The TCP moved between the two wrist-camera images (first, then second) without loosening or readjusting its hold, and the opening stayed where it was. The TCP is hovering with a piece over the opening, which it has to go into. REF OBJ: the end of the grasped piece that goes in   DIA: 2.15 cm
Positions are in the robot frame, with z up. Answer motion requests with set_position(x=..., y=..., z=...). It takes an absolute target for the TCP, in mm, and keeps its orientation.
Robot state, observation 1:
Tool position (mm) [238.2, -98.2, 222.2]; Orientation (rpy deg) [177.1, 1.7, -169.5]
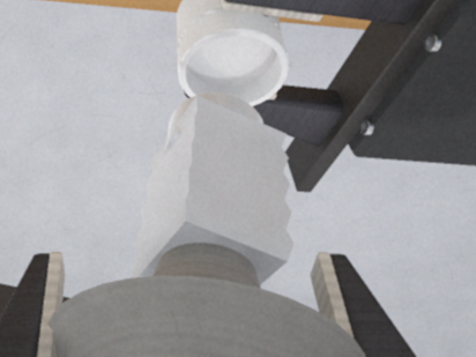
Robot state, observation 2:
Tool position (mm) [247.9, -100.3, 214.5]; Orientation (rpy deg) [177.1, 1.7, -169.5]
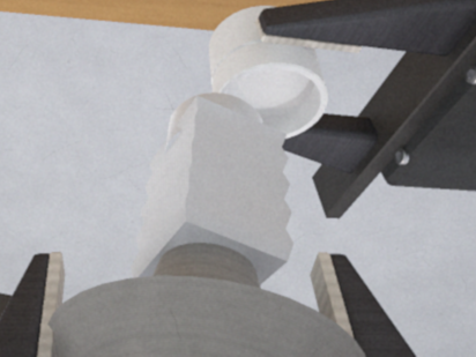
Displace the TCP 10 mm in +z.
set_position(x=247.9, y=-100.3, z=224.5)
